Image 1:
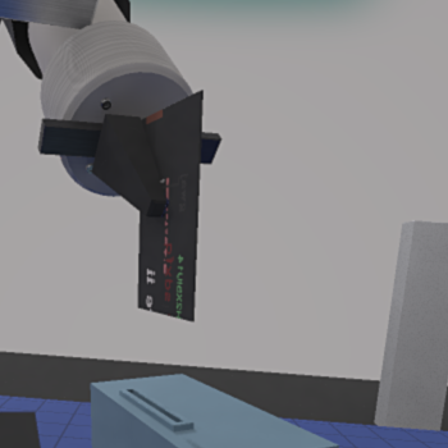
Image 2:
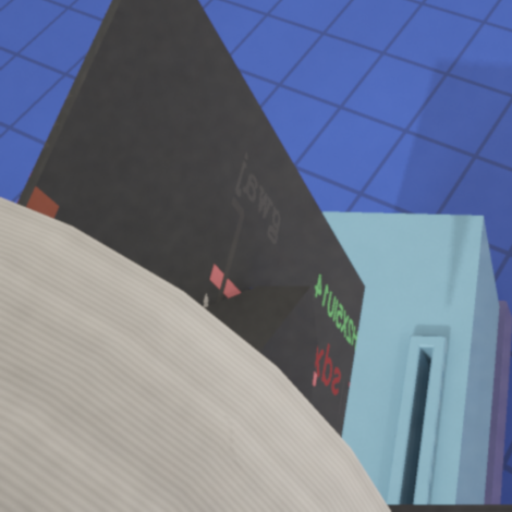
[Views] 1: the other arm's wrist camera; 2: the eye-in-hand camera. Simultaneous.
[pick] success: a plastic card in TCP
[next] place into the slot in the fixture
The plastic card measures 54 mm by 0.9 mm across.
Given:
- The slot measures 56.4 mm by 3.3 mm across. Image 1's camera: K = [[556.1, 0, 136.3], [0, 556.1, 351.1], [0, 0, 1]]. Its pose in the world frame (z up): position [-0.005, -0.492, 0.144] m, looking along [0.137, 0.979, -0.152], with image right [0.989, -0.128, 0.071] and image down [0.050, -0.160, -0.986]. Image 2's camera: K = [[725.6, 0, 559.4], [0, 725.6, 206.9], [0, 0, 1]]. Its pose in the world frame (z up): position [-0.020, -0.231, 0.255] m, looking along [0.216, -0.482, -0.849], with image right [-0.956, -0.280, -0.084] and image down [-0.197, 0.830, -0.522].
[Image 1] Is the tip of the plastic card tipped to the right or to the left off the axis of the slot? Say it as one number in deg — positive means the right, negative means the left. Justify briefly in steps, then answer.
Tip at (163, 314)
50 mm back along its center line: (166, 196)
If it were straight, that would be at (163, 196)
The difference has a component of 3.3 px to the right
At about 2.37 px/mm, that's 3.3 / 2.37 = 1.4 mm
Its back end leans asin(1.4 / 50) = 2° that way, so its tip points to the left
=> -2
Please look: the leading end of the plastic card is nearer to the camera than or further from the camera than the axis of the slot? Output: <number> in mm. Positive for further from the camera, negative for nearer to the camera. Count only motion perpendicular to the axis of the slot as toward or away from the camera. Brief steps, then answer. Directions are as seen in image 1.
Image 1: tip at (163, 314), slot at (152, 403)
Image 2: tip at (342, 419), slot at (411, 462)
Let g be the gap along the axis, d the offset away from image 1's camera, and s the offset to the right in image 1
s ≈ 4.7 mm
In image 1 it looks 39.1 mm out along the axis: 0.96 g + 0.27 d = 39.1
In image 2 it looks -4.8 mm across the axis (right is positive): -0.93 d - 0.37 s = -4.8
Solving: g = 39.8 mm, d = 3.3 mm
=> 3.3
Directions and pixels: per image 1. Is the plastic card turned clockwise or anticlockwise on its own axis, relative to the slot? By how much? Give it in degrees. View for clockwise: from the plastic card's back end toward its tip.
Anticlockwise, 2 deg
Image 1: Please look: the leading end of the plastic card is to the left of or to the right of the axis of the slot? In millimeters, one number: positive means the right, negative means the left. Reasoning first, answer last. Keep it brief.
Tip at (163, 314), slot at (152, 403)
Gap along the axis ≈ 39.7 mm
Pushed straight in, it lands at (162, 401)
Its miss has a component of 10.4 px to the right
Scale that way ≈ 2.23 px/mm
Offset = 10.4 / 2.23 = 4.7 mm
=> 4.7
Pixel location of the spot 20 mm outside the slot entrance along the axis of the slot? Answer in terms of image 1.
(152, 359)
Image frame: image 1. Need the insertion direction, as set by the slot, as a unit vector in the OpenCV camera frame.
[0.01, 0.98, 0.18]
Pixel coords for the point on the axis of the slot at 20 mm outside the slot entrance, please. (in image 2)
(394, 441)
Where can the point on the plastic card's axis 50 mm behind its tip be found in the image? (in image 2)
(230, 308)
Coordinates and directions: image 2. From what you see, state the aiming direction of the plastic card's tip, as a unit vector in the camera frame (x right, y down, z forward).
[0.03, 0.53, 0.85]
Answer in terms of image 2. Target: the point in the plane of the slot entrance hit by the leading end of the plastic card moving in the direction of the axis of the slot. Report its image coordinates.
(386, 466)
